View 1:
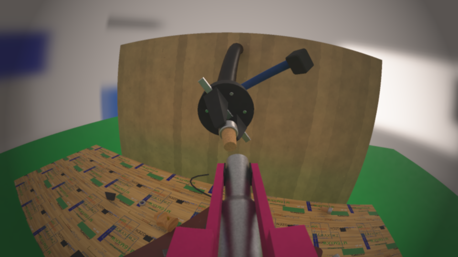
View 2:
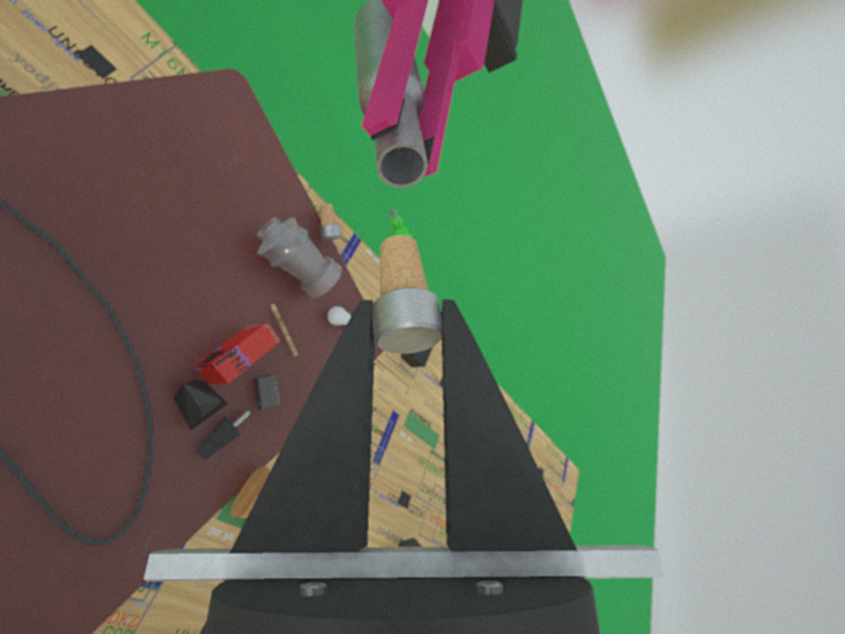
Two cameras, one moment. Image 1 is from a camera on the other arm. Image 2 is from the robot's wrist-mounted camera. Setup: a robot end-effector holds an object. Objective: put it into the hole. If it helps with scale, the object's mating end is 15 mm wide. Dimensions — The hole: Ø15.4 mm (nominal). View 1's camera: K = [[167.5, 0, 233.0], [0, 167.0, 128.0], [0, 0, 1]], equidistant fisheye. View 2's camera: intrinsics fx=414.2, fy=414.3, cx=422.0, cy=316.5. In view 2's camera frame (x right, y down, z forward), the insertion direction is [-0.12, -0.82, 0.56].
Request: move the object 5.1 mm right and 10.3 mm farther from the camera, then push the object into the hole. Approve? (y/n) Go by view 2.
No. That move goes the wrong way. Swing the object's tail end 7° closer to the camera, pivoting on its tip. Shift the object 5.1 mm right and 10.3 mm closer to the camera. Then guide it straight in.
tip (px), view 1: (230,146)
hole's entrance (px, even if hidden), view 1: (237,161)
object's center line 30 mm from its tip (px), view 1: (228,130)
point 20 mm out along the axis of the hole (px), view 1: (236,145)
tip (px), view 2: (398,246)
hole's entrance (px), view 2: (402,166)
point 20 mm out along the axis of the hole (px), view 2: (408,204)
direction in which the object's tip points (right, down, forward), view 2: [-0.12, -0.88, 0.46]
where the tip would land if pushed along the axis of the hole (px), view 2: (391,192)
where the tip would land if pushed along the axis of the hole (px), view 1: (229,169)
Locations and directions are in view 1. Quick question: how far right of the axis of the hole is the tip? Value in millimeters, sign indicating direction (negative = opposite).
-6.1
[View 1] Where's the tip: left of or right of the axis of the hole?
left
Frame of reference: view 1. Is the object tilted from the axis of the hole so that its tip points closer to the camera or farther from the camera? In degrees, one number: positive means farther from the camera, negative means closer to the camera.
-4
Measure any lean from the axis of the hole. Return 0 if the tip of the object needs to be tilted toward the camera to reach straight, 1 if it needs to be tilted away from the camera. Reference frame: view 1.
1
